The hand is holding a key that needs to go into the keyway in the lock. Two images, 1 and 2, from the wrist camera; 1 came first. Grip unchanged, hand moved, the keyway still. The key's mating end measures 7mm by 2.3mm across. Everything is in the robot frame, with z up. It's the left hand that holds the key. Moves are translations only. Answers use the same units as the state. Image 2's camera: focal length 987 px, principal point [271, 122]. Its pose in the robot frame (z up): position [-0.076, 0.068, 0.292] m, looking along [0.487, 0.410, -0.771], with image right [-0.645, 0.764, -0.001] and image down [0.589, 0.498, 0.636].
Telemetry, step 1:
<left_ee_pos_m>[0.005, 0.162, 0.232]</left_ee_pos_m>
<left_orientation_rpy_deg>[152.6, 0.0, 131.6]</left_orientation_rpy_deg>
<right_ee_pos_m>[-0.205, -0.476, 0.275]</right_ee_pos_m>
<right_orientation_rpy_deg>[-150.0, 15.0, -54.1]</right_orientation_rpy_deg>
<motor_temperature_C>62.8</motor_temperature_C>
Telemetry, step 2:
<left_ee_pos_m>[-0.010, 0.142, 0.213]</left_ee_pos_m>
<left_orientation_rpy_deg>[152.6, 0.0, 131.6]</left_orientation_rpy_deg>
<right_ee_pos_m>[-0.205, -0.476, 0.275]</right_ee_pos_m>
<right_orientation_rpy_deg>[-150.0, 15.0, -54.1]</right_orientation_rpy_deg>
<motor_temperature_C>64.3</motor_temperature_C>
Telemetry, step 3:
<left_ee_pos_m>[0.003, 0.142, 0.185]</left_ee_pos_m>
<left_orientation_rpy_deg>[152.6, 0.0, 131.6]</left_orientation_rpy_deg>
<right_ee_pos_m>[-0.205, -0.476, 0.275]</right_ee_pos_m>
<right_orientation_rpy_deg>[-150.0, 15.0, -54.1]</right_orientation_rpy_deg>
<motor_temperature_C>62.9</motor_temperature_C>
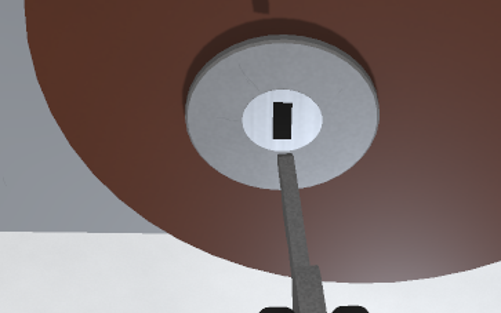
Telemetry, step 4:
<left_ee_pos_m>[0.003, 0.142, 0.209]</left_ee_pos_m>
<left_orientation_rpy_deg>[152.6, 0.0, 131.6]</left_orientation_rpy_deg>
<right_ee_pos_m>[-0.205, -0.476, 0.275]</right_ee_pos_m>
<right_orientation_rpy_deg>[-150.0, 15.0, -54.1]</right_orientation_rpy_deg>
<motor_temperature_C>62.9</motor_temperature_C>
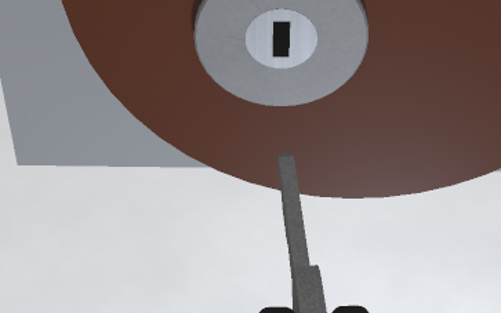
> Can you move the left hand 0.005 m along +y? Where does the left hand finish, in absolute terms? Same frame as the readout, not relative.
[0.003, 0.147, 0.209]

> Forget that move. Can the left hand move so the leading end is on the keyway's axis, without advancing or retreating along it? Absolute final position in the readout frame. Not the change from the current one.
[0.003, 0.141, 0.209]
